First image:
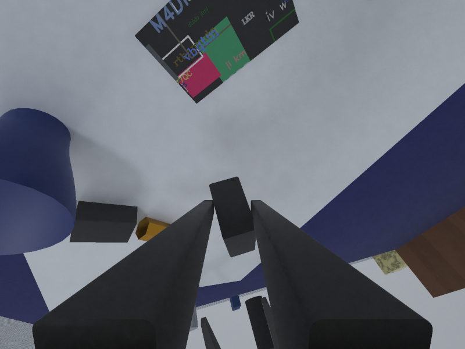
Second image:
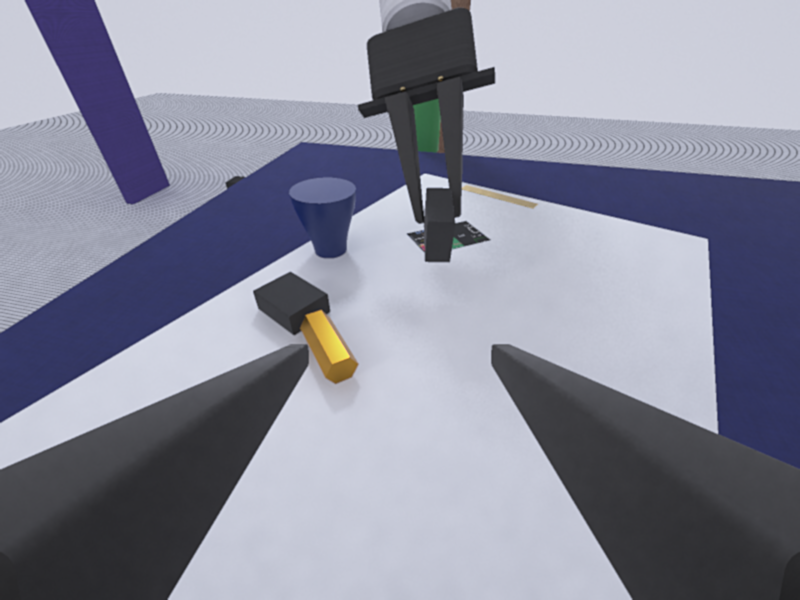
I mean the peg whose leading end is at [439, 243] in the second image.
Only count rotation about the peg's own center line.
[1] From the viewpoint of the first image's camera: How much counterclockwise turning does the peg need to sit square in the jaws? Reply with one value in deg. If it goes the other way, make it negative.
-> -16
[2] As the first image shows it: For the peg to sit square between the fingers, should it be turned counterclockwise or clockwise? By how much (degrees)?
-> clockwise, 16°
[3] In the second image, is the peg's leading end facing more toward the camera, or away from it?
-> toward
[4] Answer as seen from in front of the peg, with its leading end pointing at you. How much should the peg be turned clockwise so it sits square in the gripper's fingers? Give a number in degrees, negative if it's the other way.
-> -16
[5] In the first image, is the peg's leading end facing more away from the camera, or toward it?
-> away
